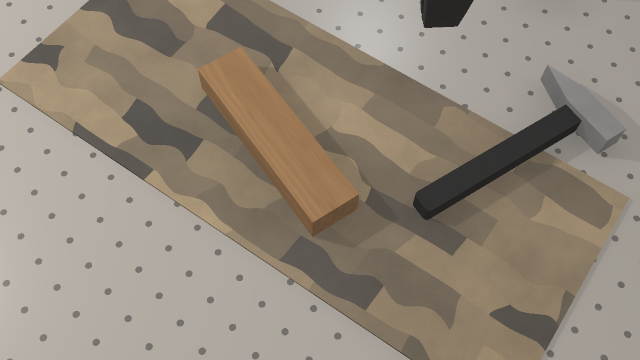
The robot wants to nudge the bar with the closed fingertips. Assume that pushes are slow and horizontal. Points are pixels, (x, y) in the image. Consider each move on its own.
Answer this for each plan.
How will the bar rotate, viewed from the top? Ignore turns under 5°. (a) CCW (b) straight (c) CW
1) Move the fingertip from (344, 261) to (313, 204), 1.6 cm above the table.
b
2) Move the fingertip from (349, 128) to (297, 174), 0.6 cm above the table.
c
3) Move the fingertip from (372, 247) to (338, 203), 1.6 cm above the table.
b
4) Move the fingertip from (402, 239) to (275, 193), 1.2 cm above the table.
c
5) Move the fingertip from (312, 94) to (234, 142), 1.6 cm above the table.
a
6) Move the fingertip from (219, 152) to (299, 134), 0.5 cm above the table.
c
